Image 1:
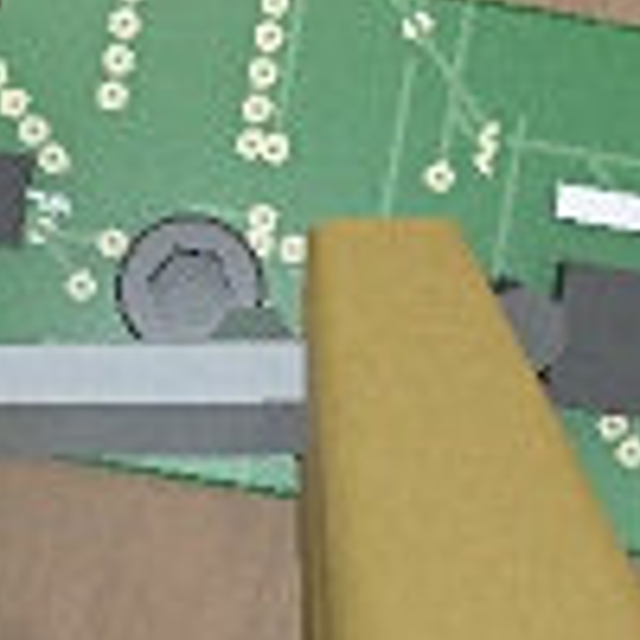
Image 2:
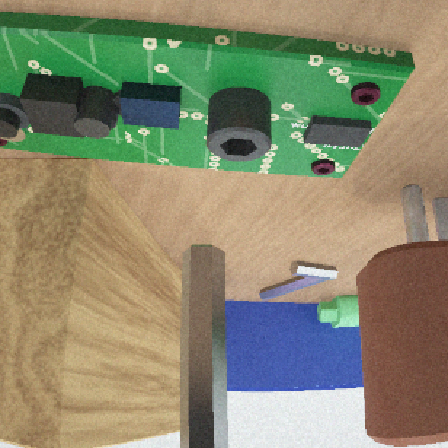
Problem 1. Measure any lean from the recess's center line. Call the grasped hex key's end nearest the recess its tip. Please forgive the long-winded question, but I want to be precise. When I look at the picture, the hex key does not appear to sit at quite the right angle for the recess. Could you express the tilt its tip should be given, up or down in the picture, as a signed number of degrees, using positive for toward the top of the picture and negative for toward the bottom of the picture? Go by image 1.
-4°
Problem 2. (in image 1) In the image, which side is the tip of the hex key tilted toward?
Right
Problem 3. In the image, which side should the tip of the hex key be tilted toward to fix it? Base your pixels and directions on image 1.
Left
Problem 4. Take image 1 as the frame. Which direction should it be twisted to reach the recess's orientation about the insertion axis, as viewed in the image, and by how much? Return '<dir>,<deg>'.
clockwise,10
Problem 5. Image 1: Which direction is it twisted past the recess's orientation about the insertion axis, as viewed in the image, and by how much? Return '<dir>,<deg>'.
counterclockwise,10
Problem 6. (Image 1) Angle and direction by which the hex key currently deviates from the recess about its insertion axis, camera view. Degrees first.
10° counterclockwise
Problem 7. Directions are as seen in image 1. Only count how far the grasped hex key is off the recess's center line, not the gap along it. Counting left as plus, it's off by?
-4 mm
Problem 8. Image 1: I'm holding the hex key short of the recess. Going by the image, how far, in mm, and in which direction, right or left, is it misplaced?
4 mm, right
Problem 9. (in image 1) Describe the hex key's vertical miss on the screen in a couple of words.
Too far down
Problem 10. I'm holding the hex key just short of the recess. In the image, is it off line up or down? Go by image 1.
down
